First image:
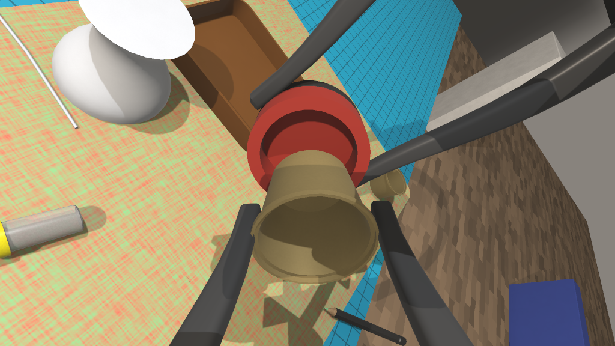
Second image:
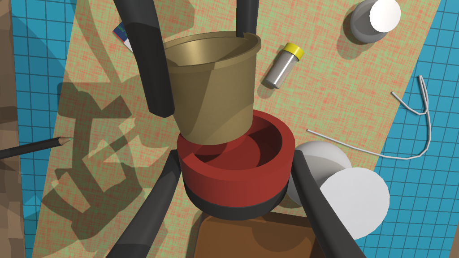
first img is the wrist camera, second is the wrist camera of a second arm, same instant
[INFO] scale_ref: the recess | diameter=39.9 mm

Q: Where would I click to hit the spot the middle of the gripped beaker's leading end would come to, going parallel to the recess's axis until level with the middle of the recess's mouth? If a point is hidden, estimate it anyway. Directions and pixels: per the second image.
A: [216, 129]
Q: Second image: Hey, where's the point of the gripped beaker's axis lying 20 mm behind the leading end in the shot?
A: [208, 80]
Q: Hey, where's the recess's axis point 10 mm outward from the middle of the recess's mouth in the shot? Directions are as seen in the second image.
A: [235, 117]
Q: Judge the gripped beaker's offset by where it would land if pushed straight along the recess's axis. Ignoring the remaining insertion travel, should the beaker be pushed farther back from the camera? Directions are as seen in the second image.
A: No.
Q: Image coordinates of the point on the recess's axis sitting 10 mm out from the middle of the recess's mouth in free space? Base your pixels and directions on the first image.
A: [308, 168]
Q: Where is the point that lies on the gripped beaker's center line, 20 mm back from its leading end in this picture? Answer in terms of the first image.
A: [312, 216]
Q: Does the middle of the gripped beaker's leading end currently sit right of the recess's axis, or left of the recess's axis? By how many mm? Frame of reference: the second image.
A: 8.3 mm left
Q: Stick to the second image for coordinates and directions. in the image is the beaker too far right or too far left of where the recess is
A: too far left
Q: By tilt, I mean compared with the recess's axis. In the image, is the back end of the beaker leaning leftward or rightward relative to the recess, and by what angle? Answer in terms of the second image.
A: Leftward, 6°
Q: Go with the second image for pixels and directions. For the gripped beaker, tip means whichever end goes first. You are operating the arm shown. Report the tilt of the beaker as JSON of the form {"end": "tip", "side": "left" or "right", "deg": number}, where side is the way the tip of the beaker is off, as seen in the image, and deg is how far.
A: {"end": "tip", "side": "right", "deg": 6}
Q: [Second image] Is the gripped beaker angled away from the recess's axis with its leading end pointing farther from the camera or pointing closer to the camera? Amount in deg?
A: 2 degrees closer
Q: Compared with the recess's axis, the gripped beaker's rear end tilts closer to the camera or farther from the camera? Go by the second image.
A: Farther
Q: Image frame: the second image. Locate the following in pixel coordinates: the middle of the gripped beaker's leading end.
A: [216, 122]
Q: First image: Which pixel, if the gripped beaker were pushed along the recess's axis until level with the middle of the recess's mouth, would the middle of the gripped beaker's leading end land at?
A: [310, 178]
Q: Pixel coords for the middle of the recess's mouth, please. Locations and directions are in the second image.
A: [235, 137]
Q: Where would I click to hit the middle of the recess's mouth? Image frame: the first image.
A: [308, 156]
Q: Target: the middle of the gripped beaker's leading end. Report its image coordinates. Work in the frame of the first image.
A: [310, 183]
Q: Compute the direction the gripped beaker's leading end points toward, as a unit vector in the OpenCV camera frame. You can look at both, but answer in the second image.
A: [0.12, 0.82, 0.56]
